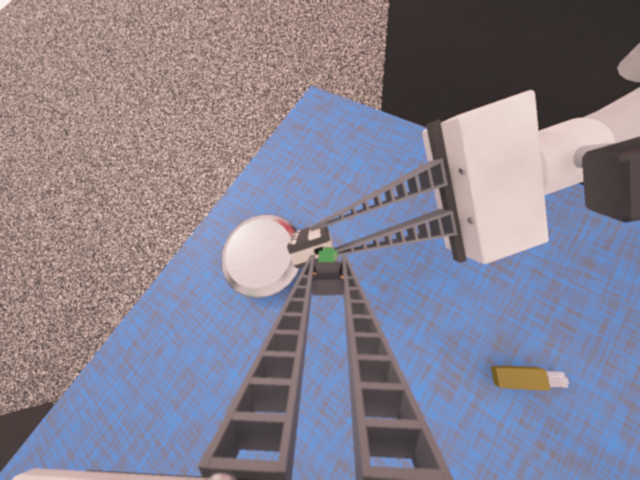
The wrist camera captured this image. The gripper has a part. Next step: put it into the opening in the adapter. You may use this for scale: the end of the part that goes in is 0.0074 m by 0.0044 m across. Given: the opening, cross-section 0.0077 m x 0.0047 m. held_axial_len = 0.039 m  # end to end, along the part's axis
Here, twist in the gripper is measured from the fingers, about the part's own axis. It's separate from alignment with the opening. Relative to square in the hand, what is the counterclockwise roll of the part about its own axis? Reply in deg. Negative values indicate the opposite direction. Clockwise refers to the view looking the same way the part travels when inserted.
4

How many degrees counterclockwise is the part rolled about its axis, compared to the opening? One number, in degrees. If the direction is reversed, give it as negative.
-15

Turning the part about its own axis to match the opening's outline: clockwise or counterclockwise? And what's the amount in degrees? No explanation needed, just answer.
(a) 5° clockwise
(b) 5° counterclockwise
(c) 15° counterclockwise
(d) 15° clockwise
c

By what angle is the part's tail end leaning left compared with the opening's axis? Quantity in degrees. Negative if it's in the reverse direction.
2

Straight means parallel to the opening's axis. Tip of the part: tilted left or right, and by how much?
Right by 2°

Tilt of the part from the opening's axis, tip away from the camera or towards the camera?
towards

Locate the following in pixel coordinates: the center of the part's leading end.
(328, 249)

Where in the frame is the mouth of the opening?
(319, 250)

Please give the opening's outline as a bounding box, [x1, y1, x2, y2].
[313, 246, 325, 254]

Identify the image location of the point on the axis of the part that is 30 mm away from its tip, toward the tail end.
(327, 276)

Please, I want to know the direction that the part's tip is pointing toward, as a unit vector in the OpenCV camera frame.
[0.04, -0.43, 0.90]

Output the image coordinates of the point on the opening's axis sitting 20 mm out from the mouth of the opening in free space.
(319, 261)

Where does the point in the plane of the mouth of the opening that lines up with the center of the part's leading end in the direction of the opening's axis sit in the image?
(328, 249)
